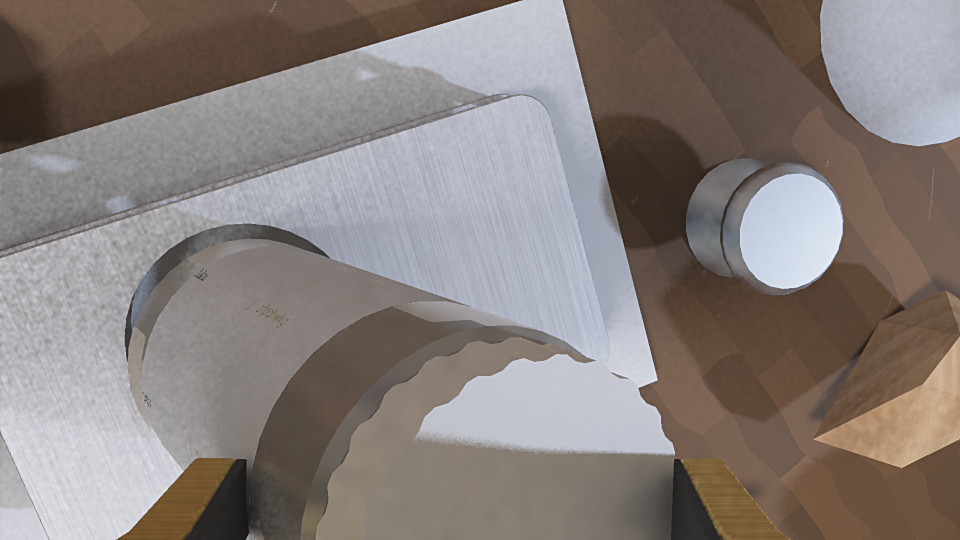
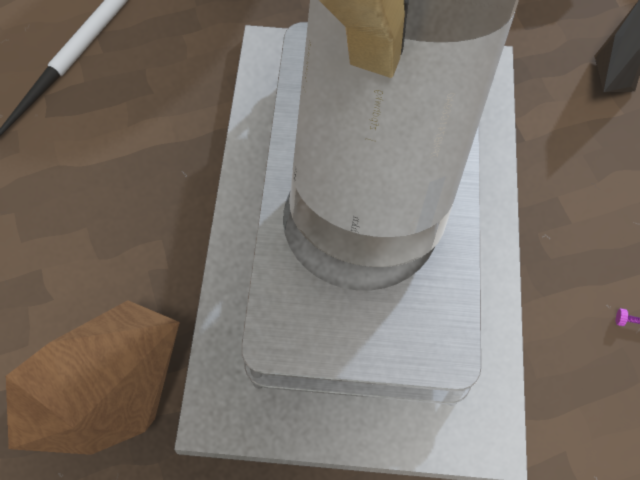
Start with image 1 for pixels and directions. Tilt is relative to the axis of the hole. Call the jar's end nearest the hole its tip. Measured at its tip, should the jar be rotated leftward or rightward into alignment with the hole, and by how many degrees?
Rightward, 16°

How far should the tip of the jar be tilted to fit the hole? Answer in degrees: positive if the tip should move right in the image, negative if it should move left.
+16°

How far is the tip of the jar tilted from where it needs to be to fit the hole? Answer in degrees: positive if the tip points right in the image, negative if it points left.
-16°

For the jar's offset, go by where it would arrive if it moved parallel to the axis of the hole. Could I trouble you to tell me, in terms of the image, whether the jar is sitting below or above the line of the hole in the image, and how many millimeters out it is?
Below, 2.0 mm

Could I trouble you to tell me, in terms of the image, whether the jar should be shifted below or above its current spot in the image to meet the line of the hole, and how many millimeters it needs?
Above, 2.0 mm
